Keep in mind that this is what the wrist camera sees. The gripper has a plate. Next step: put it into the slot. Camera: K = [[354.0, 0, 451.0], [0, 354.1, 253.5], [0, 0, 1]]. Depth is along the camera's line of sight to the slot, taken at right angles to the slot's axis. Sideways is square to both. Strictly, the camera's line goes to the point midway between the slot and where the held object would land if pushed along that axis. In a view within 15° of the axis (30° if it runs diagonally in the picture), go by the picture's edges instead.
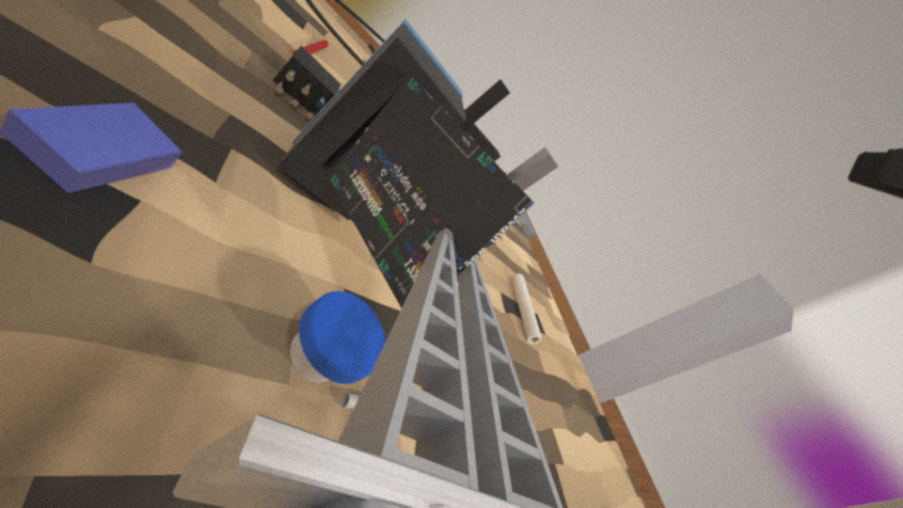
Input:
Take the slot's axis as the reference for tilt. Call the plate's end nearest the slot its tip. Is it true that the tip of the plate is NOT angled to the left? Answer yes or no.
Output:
no
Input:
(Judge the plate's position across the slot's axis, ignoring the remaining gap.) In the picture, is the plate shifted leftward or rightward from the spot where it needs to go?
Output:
It's shifted rightward.
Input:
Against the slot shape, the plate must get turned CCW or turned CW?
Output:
CW
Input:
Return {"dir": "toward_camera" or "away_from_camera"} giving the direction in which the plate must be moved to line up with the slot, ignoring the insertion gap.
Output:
{"dir": "away_from_camera"}
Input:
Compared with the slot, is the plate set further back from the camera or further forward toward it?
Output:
Further forward
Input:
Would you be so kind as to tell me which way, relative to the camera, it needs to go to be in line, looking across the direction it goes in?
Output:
Away from the camera
